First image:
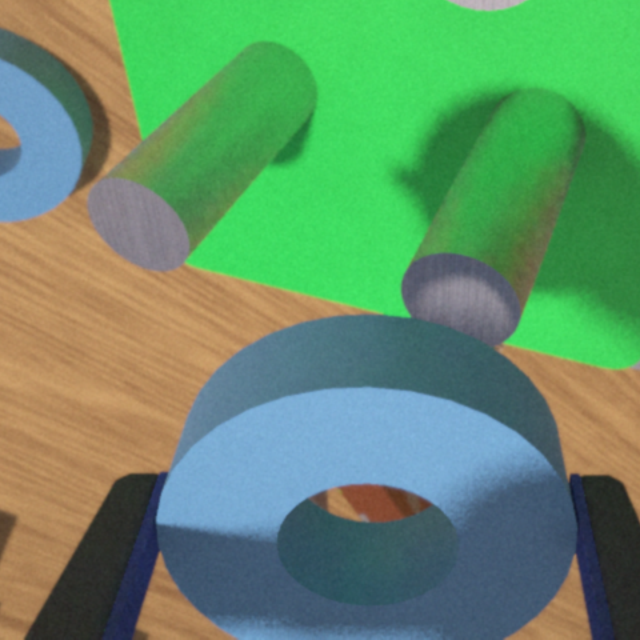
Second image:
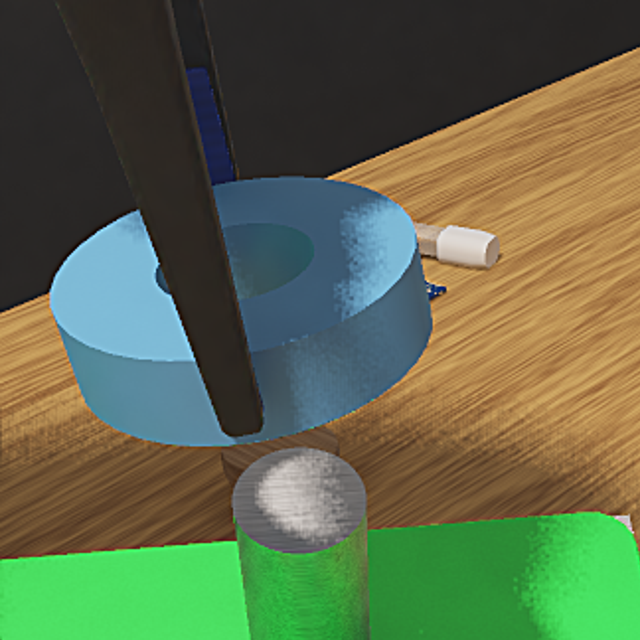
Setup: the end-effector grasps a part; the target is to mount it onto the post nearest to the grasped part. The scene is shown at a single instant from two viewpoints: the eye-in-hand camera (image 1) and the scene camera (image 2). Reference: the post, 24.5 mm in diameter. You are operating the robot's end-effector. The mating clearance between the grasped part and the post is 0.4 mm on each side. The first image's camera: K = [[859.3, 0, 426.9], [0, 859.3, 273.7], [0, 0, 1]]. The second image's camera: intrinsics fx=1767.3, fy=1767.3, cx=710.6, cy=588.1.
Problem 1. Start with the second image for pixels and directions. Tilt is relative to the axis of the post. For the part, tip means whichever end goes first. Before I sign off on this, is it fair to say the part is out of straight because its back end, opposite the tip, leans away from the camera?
Yes
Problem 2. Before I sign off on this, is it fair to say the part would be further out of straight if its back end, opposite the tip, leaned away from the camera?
Yes
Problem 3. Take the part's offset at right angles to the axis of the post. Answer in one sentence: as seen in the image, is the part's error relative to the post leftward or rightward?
Its error is leftward.
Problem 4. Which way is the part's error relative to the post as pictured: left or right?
Left
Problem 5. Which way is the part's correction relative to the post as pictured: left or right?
Right
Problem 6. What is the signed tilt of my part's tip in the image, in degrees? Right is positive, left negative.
8°
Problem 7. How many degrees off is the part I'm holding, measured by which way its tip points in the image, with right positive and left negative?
8°
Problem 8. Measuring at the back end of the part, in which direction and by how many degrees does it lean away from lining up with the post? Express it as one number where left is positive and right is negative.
+8°
